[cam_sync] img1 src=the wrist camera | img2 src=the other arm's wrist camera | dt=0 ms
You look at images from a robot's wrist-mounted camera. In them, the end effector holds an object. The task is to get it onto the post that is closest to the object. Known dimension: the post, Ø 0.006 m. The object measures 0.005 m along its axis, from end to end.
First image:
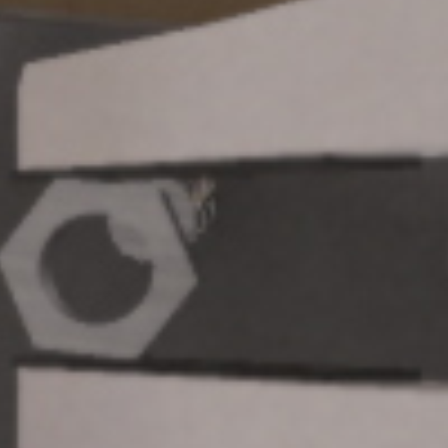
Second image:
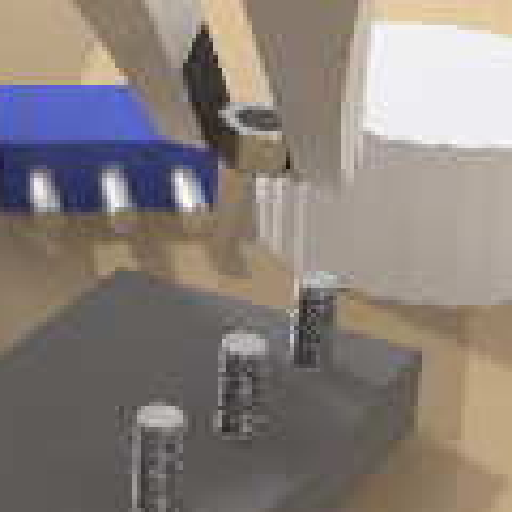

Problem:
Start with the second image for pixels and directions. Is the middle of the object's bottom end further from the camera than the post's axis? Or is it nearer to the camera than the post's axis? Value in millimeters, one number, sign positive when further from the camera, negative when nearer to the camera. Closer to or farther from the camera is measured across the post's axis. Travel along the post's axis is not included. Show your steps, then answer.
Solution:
Leading end at (255, 157), post at (244, 342)
Gap along the axis ≈ 25.3 mm
Pushed straight on, it lands at (241, 345)
Its miss has a component of 2.6 px nearer to the camera
Scale that way ≈ 3.75 px/mm
Offset = 2.6 / 3.75 = 0.7 mm
So: -0.7
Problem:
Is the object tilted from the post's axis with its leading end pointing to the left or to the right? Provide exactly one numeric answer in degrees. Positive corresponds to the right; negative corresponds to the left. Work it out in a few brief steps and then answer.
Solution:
Leading end at (255, 157)
10 mm back along its center line: (270, 82)
If it were straight, that would be at (261, 79)
The difference has a component of 9.8 px to the right
At about 8.62 px/mm, that's 9.8 / 8.62 = 1.1 mm
Its rear end leans asin(1.1 / 10) = 6° that way, so its leading end points to the left
So: -6
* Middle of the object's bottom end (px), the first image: (106, 268)
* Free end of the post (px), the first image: (150, 218)
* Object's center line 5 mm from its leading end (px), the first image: (95, 268)
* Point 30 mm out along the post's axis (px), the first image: (80, 276)
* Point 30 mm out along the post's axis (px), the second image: (261, 119)
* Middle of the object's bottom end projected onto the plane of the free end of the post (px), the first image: (162, 220)
